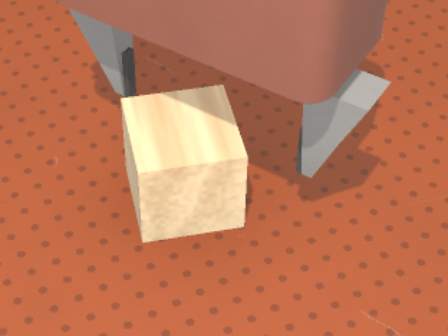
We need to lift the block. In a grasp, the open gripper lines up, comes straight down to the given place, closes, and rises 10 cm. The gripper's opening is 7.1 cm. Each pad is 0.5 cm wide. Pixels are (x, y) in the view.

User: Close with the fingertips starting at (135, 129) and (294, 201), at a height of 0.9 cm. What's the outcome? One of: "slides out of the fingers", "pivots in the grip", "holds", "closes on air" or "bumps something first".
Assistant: slides out of the fingers
